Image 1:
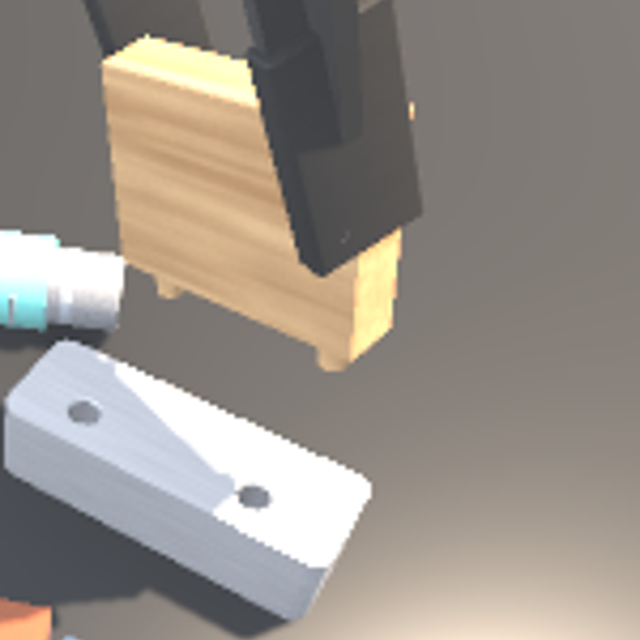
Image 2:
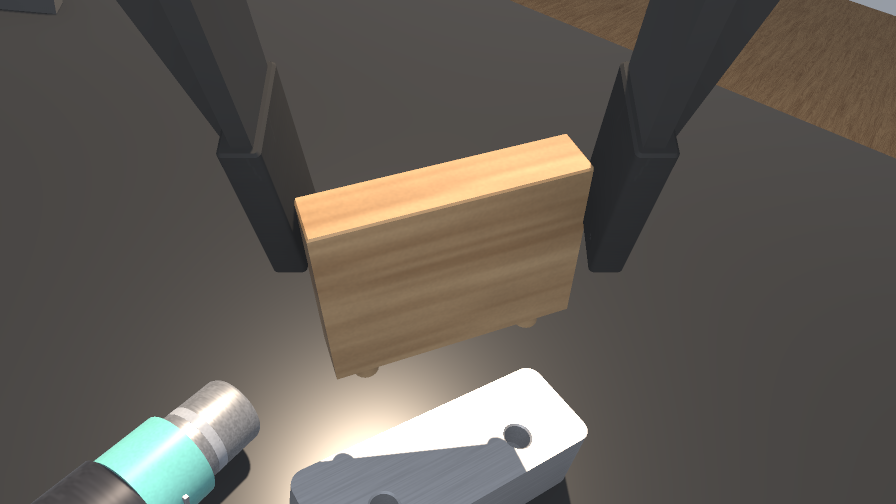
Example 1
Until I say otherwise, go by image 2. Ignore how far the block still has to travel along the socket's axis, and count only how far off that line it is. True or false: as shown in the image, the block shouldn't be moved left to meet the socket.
True
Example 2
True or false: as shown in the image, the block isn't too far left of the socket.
False
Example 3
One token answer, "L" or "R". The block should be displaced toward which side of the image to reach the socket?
R
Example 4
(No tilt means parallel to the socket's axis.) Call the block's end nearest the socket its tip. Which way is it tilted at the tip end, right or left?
right
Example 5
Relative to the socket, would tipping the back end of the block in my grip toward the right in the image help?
Yes
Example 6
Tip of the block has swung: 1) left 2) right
2
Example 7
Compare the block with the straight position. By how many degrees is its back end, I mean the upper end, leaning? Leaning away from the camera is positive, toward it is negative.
-10°
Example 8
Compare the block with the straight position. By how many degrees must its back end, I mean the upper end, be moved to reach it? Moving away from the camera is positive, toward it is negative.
+10°
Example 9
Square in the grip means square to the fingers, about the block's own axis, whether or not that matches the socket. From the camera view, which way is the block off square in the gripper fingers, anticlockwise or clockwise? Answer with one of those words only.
anticlockwise
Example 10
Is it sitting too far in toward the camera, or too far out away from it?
Too far out away from it
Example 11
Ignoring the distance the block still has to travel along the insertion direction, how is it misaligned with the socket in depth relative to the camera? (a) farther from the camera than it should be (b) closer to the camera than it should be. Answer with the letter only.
a
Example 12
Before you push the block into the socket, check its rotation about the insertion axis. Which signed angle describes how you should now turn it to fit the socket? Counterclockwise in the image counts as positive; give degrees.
+14°
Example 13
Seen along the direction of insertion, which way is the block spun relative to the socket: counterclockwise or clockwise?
It's spun clockwise.
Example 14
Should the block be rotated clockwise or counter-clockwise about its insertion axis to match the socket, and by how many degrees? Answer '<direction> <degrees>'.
counter-clockwise 14
